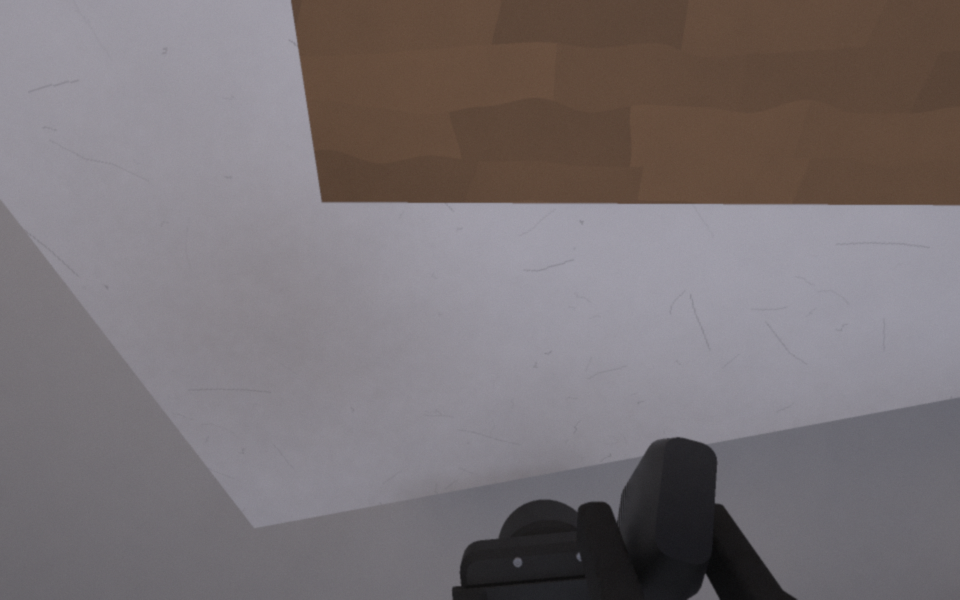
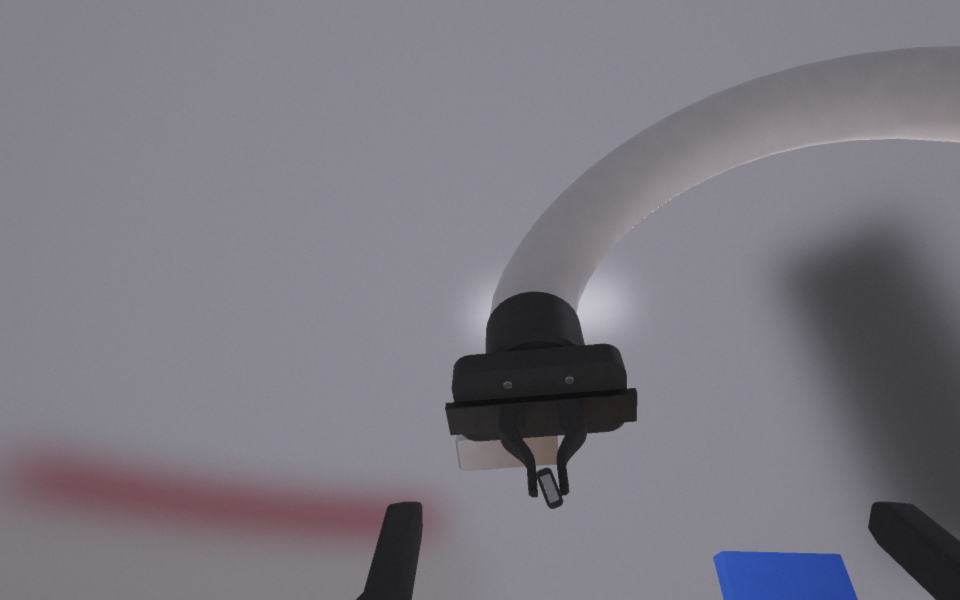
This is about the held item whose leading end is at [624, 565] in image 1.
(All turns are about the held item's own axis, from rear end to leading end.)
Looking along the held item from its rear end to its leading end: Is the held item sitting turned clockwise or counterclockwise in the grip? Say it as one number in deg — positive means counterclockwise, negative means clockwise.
-17

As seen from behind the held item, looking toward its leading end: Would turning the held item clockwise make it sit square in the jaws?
No

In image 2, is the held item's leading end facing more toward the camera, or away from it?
Toward
